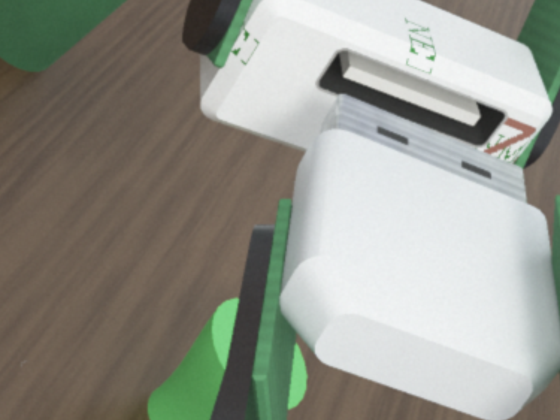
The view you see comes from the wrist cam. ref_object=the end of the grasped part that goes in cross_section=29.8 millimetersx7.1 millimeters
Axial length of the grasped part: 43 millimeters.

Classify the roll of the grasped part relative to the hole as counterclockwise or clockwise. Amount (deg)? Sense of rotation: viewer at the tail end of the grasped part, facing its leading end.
Counterclockwise, 4°
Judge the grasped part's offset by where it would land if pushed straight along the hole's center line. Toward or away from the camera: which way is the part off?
Toward the camera
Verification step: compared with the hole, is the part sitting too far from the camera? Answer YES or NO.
NO
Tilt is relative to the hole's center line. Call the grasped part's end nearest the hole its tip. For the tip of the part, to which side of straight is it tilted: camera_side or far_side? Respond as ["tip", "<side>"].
["tip", "far_side"]
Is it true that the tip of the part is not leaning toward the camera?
Yes
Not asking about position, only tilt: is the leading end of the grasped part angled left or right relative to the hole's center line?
Right
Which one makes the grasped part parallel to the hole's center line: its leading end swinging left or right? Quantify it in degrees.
Left, 7°
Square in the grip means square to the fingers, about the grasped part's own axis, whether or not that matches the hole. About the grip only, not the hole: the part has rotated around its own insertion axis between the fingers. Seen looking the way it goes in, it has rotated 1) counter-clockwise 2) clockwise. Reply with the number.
2
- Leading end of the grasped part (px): (423, 148)
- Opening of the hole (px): (414, 100)
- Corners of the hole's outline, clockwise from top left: (340, 48), (508, 113), (481, 147), (315, 86)
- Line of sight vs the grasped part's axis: 35°
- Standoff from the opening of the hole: 14 mm
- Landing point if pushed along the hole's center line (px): (409, 89)
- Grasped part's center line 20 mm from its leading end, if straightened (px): (446, 247)
